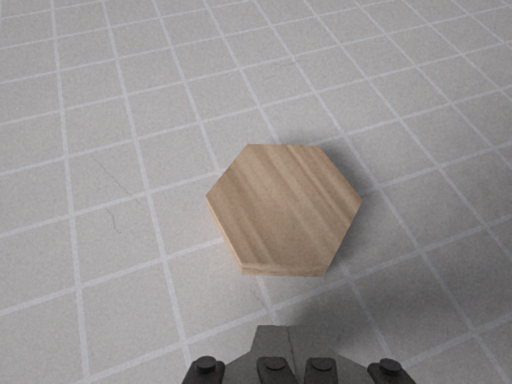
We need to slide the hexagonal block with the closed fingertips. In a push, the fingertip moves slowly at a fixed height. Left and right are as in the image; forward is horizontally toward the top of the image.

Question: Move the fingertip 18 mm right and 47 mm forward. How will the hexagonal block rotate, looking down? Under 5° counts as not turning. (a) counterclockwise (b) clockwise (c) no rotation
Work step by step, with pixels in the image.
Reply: The push goes from [286, 351] to [328, 209].
In the image, it goes mostly up.
The center of mass is at [282, 206].
The push's line passes right of the center of mass.
Pushing up, right of the center of mass, turns it counterclockwise.
Answer: a

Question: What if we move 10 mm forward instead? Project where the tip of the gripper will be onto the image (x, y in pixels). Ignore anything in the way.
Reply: [284, 314]
